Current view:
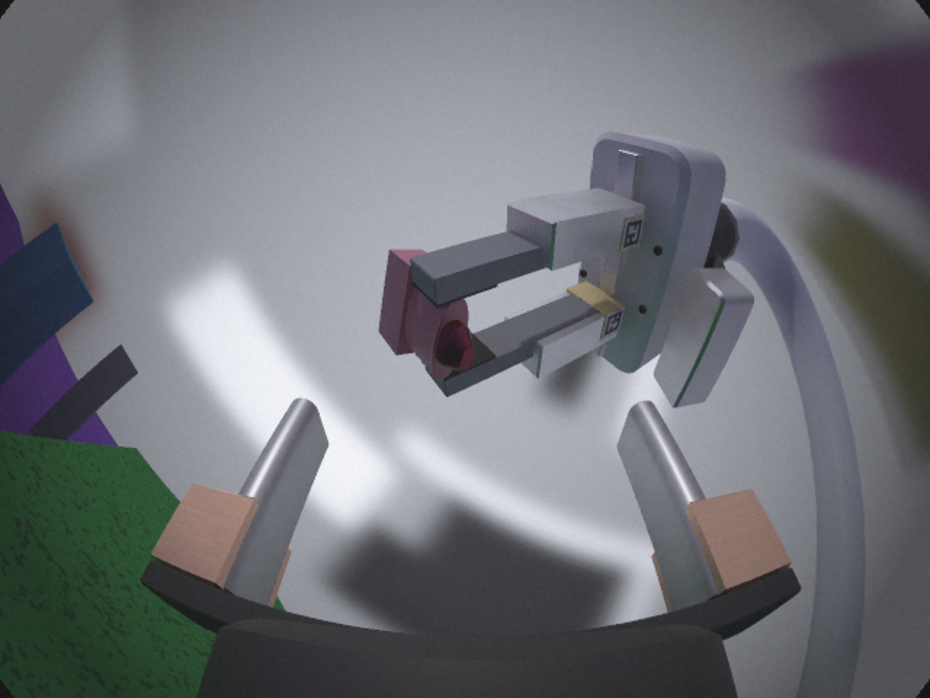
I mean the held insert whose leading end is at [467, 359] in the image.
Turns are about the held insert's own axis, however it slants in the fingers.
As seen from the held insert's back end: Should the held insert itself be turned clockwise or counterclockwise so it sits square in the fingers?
clockwise
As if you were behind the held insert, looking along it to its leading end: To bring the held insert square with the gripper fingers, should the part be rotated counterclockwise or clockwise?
clockwise
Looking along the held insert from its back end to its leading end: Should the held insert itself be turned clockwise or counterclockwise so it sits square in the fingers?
clockwise
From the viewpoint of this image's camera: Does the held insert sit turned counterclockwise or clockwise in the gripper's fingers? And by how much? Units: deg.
clockwise, 18°
